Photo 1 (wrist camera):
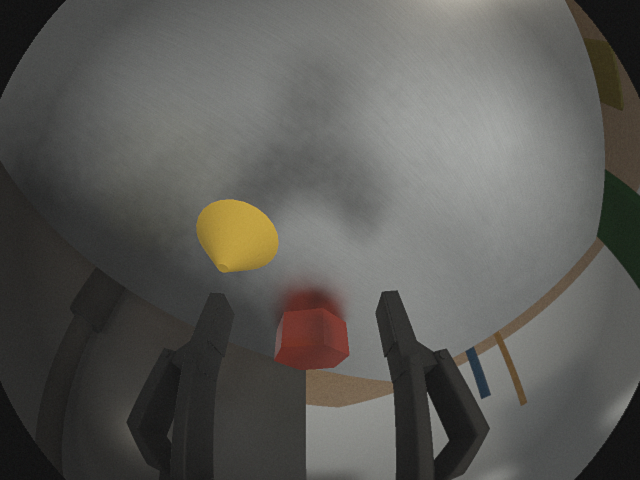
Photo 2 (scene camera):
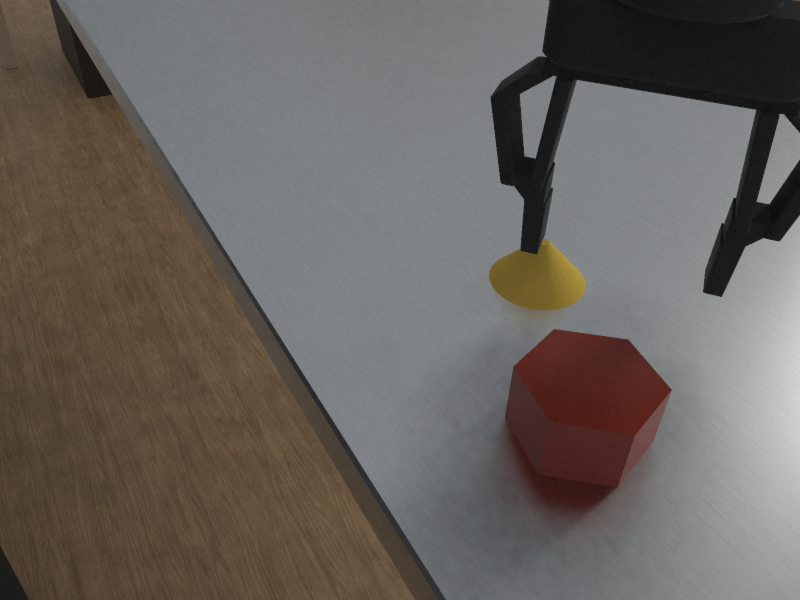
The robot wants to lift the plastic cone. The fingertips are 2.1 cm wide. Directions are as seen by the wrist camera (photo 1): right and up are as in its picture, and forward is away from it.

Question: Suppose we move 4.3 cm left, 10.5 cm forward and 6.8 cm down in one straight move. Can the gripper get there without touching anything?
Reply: No

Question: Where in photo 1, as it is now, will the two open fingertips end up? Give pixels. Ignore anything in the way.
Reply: (236, 332) and (311, 334)

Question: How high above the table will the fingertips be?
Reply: -0.3 cm

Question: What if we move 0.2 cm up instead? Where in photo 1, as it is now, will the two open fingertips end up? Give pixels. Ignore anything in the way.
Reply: (229, 301) and (378, 299)

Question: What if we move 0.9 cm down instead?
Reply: (231, 317) and (377, 316)

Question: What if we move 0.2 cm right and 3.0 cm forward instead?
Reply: (248, 293) and (370, 290)

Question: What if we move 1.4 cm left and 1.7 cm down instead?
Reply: (213, 327) and (354, 330)

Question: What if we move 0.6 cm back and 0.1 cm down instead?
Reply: (225, 309) and (380, 308)

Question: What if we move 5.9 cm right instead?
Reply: (327, 308) and (459, 295)

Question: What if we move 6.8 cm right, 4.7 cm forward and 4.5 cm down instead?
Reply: (337, 341) and (432, 329)

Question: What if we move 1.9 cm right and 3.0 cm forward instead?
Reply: (271, 294) and (393, 290)
